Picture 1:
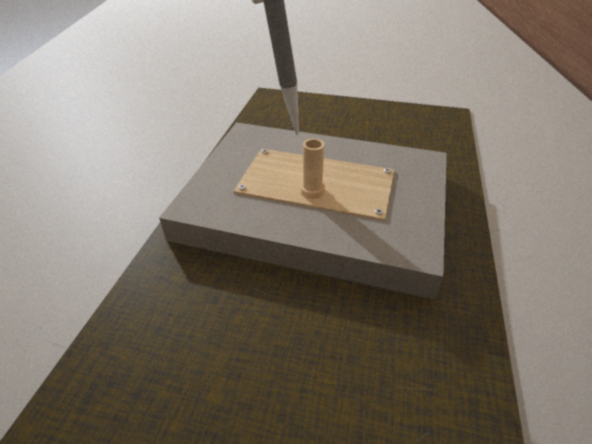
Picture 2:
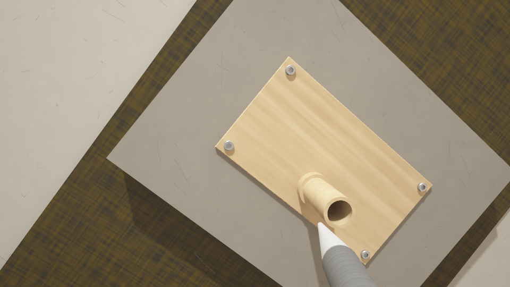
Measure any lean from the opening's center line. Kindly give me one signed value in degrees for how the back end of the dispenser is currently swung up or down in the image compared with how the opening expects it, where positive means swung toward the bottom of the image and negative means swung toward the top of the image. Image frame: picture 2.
-3.1°
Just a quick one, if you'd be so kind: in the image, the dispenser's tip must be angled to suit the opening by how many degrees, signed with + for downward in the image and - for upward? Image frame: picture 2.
-3.1°
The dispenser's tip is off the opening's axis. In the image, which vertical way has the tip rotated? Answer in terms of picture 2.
Down
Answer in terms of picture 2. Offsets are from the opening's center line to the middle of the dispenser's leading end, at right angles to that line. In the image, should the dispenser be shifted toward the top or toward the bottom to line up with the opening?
Toward the top
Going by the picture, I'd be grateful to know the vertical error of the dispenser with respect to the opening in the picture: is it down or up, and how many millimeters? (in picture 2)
Down, 0.8 mm
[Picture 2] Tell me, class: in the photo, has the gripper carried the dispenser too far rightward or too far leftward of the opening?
It has carried it too far leftward.
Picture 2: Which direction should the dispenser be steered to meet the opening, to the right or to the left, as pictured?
It should be steered to the right.
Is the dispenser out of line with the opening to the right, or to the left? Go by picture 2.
left
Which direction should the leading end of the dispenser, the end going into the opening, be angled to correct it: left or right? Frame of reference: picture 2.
left
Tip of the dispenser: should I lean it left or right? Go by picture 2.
Left.
